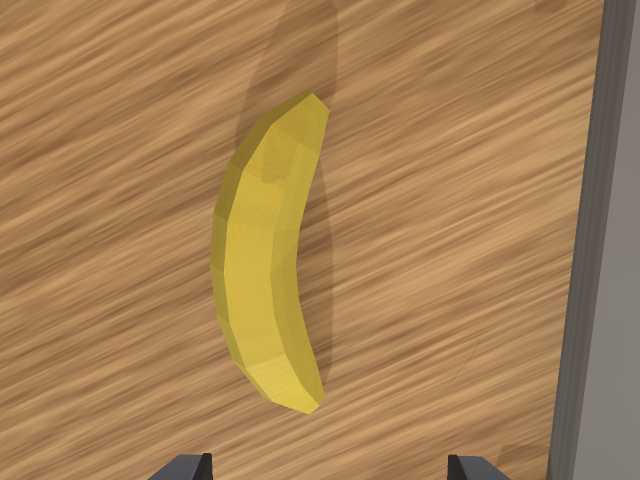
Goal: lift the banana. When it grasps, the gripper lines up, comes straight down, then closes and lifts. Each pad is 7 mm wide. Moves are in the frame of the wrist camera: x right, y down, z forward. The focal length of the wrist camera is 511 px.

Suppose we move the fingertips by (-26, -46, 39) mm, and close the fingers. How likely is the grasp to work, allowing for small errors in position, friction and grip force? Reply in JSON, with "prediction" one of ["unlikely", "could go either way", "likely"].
{"prediction": "likely"}

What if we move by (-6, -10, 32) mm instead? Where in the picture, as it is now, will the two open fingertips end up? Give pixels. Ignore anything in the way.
(214, 388) and (401, 389)

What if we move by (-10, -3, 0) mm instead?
(171, 455) and (405, 456)

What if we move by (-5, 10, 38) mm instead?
(223, 445) and (403, 446)

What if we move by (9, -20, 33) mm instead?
(264, 352) and (449, 352)

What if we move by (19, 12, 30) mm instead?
(297, 462) and (486, 463)

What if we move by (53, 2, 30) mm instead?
(409, 429) and (599, 430)
